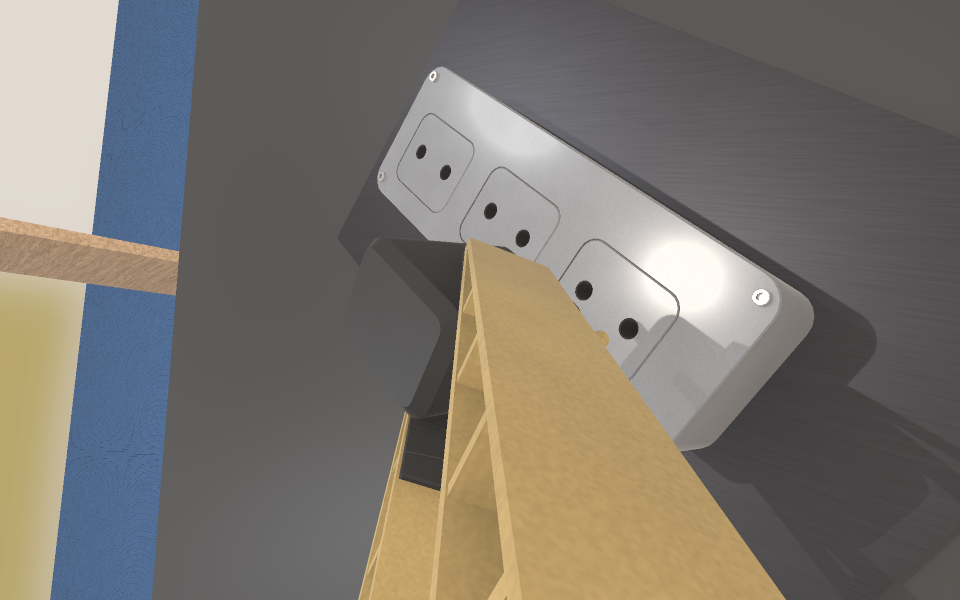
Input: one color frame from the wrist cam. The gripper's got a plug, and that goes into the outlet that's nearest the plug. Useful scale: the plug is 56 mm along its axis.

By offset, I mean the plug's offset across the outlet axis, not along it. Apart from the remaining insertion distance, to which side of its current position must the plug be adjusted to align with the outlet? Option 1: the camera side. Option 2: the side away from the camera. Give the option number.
2
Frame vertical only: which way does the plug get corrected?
Toward the top
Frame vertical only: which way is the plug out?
Toward the bottom
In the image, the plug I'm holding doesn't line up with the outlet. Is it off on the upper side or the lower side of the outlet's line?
lower
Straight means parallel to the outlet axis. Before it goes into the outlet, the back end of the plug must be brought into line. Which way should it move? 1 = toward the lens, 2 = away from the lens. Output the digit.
1
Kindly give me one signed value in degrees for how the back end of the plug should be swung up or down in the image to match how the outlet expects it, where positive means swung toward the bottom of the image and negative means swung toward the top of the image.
-9°
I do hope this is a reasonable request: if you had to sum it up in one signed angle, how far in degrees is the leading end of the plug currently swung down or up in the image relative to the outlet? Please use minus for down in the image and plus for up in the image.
+9°
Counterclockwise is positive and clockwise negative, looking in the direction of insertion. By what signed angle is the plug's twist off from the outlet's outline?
+2°
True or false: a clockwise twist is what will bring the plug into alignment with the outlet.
True
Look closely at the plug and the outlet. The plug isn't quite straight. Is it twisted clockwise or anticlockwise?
anticlockwise
